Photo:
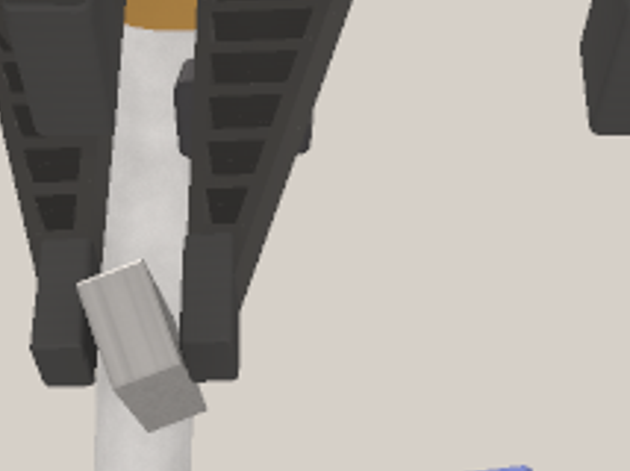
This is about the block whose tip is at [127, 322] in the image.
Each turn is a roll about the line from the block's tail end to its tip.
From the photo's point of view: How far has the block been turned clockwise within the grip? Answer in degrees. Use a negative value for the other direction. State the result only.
-19

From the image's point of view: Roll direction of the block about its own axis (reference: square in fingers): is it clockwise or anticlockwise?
anticlockwise

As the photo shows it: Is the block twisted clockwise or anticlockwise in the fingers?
anticlockwise

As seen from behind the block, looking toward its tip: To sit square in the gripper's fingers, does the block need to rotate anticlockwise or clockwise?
anticlockwise
